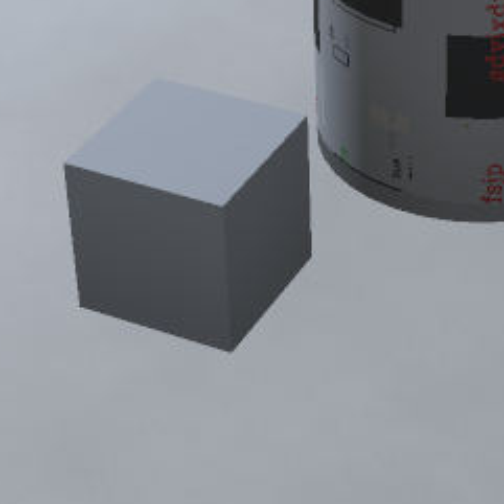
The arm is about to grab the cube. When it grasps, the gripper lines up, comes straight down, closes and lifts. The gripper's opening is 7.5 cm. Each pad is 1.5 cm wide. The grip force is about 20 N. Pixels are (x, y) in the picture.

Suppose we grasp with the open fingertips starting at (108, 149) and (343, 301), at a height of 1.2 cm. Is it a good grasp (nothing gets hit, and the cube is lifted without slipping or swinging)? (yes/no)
yes
